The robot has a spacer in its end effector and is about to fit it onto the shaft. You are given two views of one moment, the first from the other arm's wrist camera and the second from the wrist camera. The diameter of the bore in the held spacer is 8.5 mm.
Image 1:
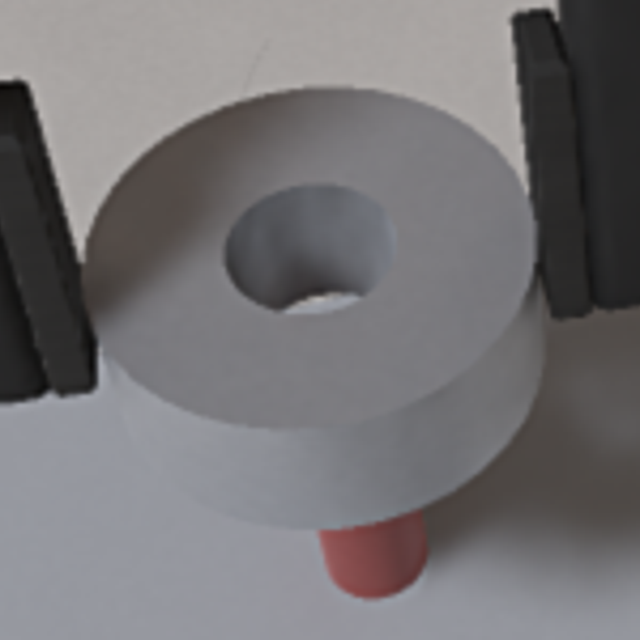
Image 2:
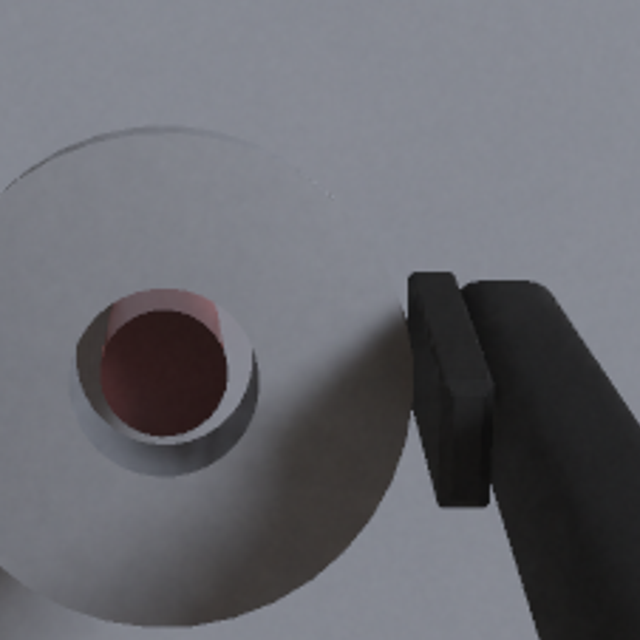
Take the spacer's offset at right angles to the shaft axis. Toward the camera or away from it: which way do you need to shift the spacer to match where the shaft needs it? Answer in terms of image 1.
Away
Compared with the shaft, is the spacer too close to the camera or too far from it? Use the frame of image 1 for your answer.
Too close
